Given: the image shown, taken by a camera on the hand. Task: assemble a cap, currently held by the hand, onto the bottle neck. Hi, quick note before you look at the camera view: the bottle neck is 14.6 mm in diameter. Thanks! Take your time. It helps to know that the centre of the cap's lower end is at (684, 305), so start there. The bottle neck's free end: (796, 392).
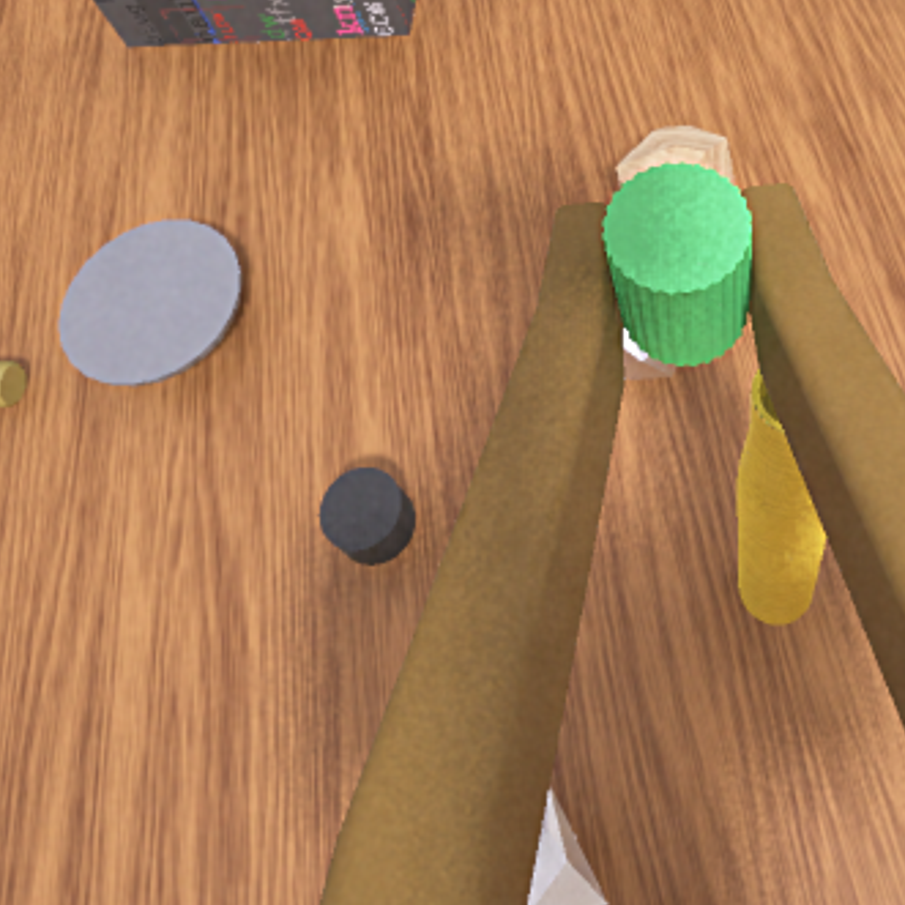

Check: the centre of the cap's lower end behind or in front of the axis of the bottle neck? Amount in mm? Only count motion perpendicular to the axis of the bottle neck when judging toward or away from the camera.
Behind, 6.1 mm

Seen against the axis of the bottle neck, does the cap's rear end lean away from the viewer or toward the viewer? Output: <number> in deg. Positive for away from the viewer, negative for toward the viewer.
-3

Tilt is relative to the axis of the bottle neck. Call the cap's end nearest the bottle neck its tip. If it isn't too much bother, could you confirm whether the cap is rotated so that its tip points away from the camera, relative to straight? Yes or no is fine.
Yes

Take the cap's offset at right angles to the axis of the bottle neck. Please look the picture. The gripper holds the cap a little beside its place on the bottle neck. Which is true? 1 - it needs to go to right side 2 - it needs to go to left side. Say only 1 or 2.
1
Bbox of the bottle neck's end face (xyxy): [751, 350, 842, 435]
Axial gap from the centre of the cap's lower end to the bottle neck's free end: 18.2 mm
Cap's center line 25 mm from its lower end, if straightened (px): (675, 220)
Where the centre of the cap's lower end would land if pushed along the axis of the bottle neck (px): (689, 355)
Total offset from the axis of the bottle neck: 18.4 mm
